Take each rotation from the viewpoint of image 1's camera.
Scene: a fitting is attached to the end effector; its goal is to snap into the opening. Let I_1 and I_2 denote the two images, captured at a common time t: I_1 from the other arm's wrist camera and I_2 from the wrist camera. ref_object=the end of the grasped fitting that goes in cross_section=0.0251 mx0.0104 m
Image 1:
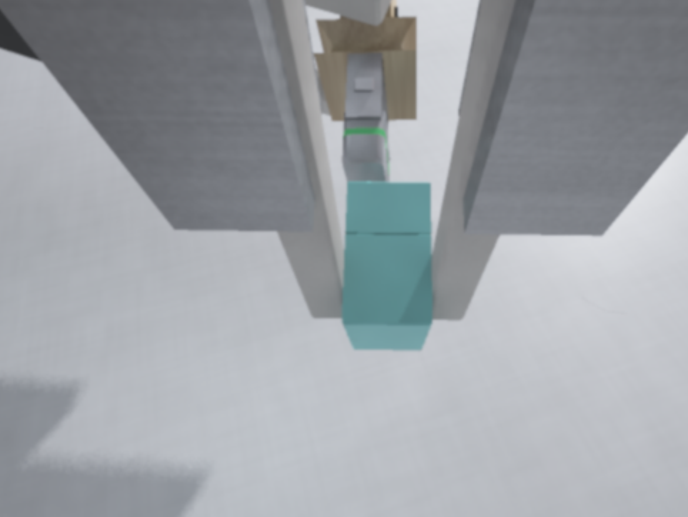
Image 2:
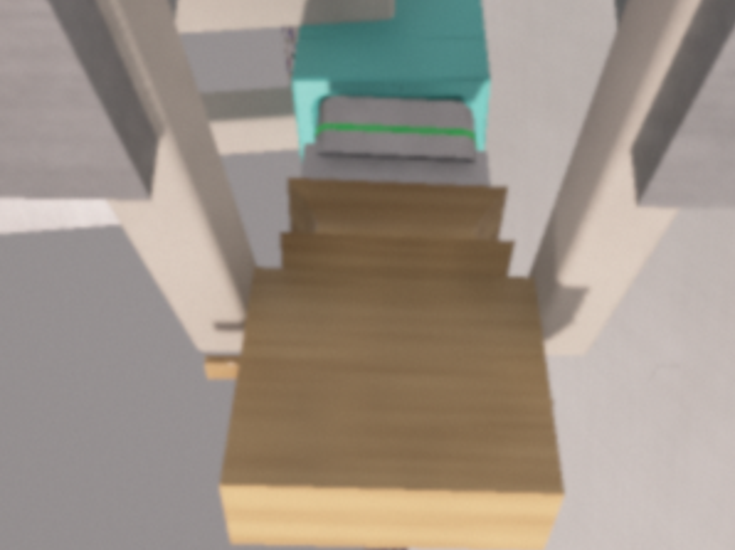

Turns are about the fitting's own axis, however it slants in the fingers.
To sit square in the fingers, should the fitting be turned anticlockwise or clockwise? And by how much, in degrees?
2° clockwise

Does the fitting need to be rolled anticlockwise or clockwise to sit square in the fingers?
clockwise
